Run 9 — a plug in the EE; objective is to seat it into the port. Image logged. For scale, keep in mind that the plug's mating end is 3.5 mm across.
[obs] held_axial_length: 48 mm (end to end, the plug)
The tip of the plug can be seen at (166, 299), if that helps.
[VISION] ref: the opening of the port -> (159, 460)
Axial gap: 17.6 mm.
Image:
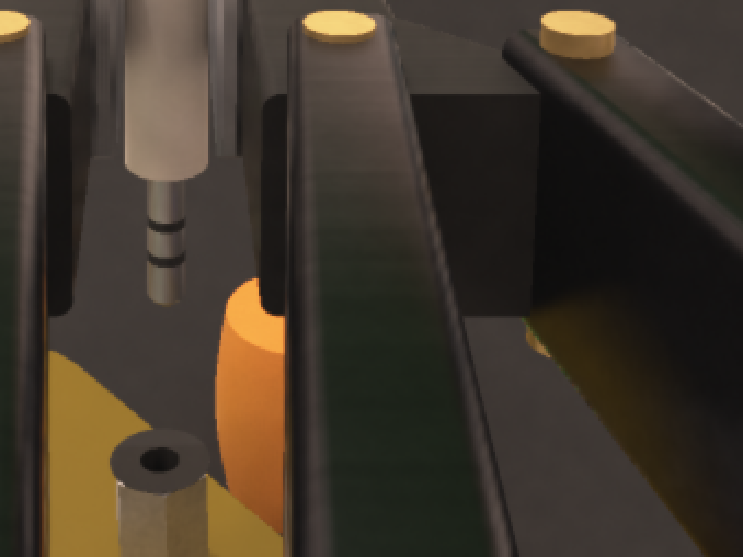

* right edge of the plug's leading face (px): (179, 298)
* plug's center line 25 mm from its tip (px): (166, 51)
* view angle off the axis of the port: 54°
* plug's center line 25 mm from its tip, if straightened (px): (157, 52)
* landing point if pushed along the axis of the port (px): (172, 462)

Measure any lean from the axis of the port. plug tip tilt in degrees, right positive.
-2

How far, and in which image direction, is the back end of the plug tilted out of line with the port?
2° to the right
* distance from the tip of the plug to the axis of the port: 1.3 mm
